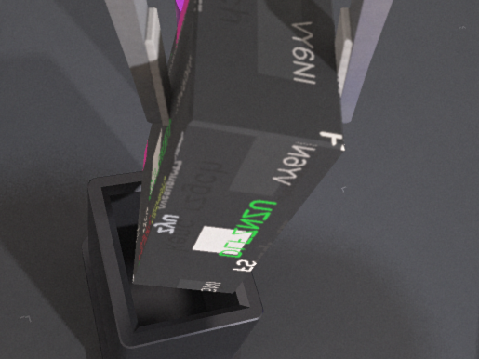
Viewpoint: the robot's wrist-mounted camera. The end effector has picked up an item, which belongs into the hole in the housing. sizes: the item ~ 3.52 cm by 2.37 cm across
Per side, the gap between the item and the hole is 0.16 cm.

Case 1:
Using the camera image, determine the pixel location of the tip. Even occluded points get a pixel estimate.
[186, 221]
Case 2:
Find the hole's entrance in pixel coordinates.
[173, 245]
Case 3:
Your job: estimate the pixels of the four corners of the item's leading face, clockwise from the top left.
[146, 155], [232, 168], [230, 291], [134, 282]
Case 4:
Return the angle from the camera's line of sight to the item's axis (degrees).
27°
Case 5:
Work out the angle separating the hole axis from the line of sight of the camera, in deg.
26°
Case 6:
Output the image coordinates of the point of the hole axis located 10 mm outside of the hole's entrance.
[178, 229]
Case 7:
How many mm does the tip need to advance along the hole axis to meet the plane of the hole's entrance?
16.6 mm
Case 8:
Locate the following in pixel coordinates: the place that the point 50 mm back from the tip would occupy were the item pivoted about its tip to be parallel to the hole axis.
[222, 94]
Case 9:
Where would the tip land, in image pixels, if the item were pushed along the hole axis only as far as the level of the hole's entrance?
[179, 249]
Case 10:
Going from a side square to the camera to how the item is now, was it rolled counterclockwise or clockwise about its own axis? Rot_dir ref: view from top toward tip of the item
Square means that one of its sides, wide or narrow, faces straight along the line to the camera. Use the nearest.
Counterclockwise
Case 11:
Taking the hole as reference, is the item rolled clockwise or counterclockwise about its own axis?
Clockwise
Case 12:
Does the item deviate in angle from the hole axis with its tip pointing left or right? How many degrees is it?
Left, 4°
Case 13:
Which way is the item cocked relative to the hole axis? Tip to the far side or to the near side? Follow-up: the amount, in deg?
Far side, 1°
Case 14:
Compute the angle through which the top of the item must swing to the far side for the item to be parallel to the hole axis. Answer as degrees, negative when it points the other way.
1
